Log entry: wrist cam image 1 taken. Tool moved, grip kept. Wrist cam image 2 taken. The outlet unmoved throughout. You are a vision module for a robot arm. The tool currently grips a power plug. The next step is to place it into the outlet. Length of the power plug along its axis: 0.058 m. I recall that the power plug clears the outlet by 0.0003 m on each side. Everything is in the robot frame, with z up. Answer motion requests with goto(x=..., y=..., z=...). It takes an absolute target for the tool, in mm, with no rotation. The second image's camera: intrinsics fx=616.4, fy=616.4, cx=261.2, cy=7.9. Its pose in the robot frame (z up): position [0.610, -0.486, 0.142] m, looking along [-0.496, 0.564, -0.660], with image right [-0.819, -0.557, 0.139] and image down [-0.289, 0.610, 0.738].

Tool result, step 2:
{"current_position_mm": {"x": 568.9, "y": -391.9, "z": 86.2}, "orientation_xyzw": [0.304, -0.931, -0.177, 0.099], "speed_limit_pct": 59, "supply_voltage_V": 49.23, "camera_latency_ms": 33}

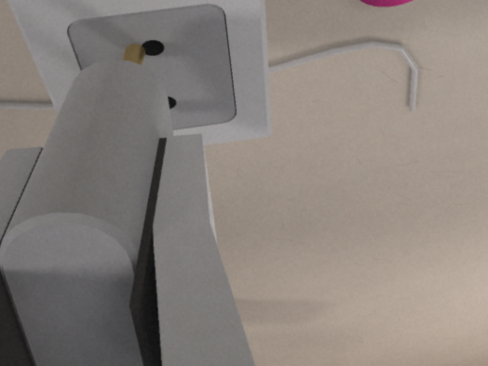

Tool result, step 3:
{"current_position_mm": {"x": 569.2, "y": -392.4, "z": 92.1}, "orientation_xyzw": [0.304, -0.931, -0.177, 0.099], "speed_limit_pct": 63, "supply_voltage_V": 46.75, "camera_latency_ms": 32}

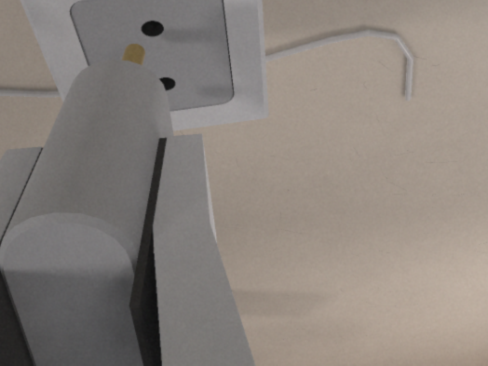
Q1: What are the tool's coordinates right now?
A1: {"x": 569.2, "y": -392.4, "z": 92.1}
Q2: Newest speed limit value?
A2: 63%
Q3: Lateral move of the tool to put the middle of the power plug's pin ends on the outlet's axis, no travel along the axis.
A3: goto(x=565.7, y=-394.0, z=92.2)
